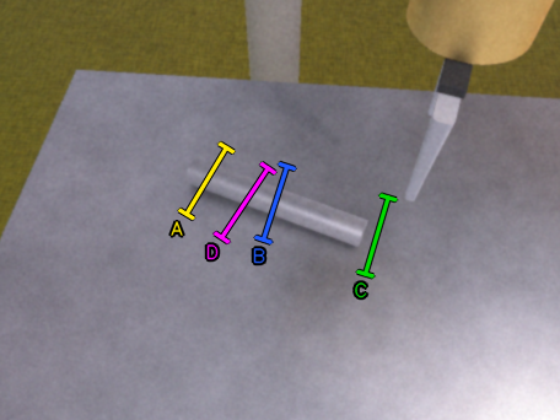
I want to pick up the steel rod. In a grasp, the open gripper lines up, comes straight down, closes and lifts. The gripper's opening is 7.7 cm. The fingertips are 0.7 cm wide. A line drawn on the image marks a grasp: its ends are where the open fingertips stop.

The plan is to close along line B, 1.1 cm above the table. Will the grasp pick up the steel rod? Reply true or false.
true
